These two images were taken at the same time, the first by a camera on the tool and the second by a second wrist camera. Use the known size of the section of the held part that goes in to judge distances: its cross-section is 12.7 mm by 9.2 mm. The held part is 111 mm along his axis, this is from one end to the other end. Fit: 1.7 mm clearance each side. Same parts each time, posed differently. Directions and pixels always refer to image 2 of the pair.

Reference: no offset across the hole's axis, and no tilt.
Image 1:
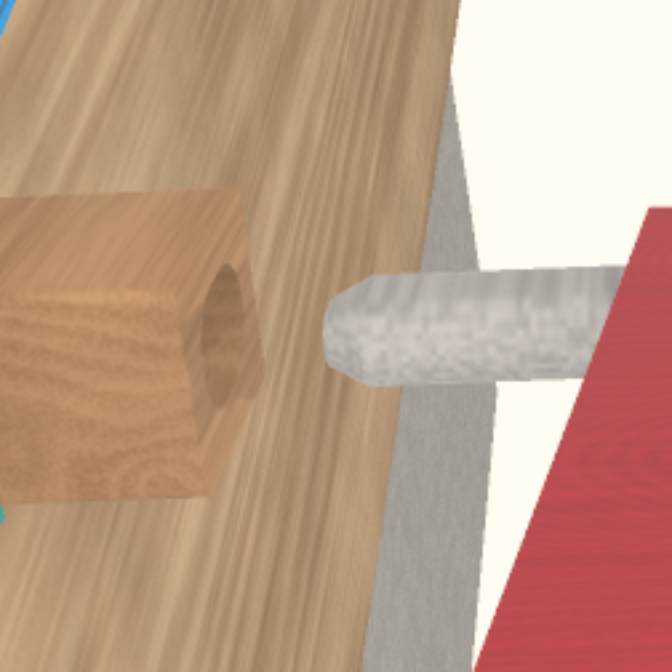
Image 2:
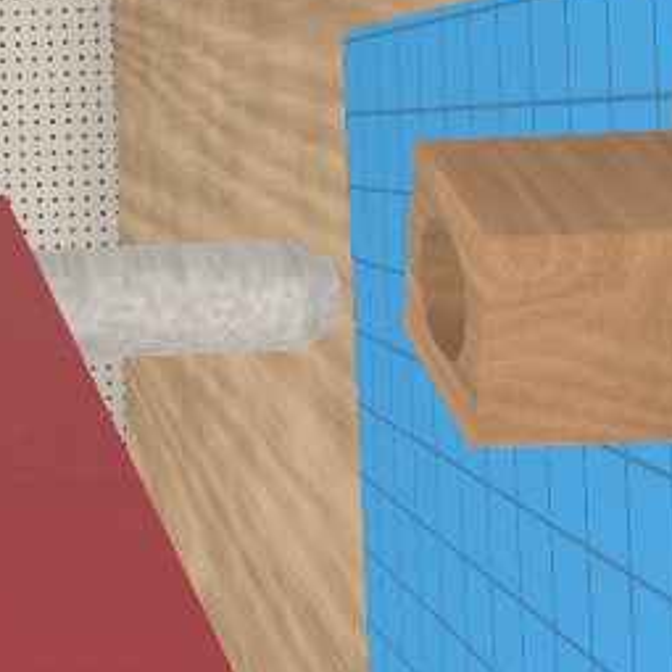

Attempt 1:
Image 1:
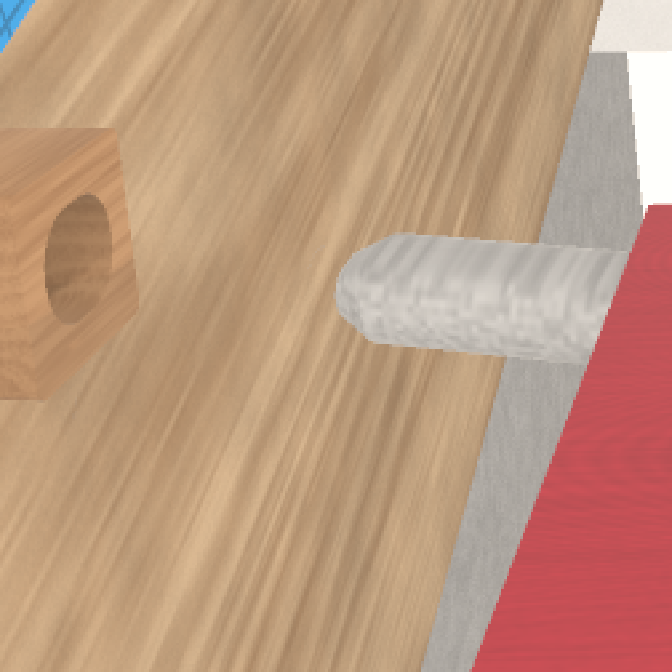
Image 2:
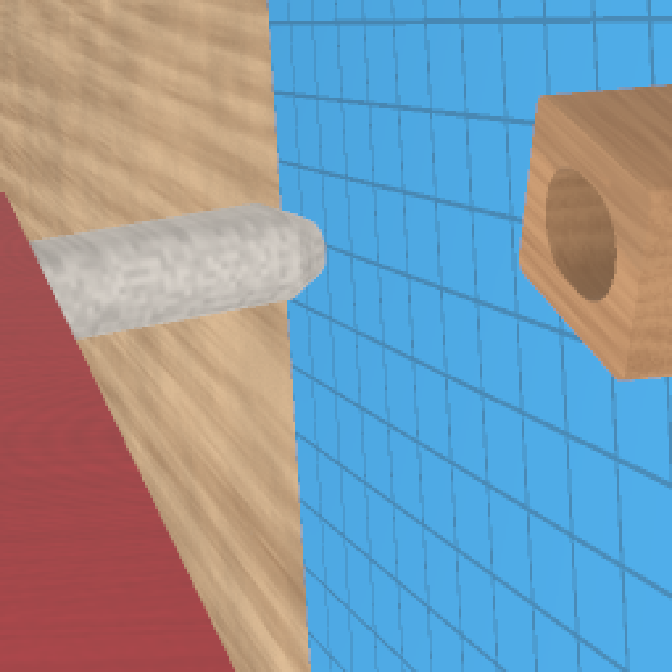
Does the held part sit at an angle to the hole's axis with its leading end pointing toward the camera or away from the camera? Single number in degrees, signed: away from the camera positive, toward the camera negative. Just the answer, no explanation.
9
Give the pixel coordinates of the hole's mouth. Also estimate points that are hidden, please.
(579, 233)
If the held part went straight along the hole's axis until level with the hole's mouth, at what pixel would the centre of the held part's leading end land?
(586, 219)
